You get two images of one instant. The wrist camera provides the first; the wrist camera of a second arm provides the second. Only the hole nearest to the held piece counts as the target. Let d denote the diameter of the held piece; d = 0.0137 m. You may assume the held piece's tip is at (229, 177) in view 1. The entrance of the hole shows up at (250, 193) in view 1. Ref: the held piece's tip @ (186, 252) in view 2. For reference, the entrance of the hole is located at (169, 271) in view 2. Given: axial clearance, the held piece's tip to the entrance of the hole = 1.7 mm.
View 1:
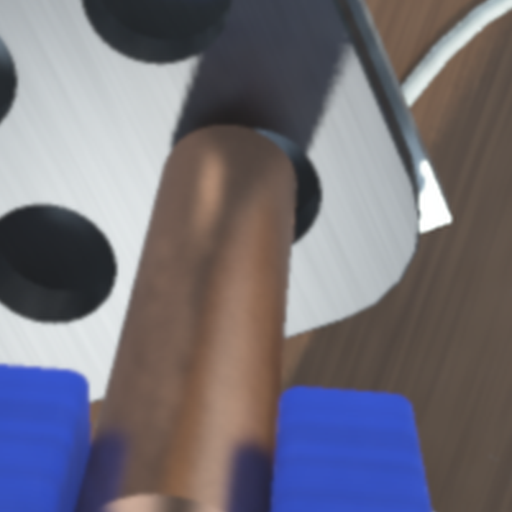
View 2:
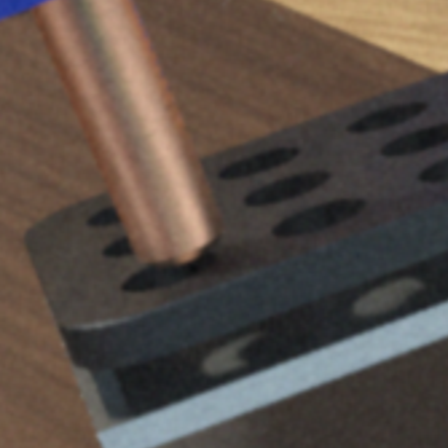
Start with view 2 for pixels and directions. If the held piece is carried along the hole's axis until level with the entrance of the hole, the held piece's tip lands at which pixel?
(189, 262)
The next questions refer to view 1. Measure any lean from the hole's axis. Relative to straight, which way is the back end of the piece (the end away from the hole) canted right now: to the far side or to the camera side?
Far side
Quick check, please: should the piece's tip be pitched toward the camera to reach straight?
No
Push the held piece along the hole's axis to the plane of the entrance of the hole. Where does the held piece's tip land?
(231, 169)
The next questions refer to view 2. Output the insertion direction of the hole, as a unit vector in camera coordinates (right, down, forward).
[0.27, 0.89, 0.37]
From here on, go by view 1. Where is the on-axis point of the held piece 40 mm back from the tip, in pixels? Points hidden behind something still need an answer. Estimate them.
(185, 447)
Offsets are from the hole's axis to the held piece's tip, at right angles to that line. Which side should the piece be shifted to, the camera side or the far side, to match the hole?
The far side, 2 mm.
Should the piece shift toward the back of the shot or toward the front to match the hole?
Toward the back
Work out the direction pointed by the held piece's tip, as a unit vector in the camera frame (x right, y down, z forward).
[0.03, -0.44, 0.90]
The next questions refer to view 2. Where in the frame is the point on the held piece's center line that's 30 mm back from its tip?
(105, 59)
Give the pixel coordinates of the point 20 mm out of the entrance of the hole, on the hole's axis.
(122, 143)
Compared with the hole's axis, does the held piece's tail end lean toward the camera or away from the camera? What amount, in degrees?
away, 1 degree
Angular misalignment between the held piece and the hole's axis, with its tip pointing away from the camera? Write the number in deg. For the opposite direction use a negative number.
-1
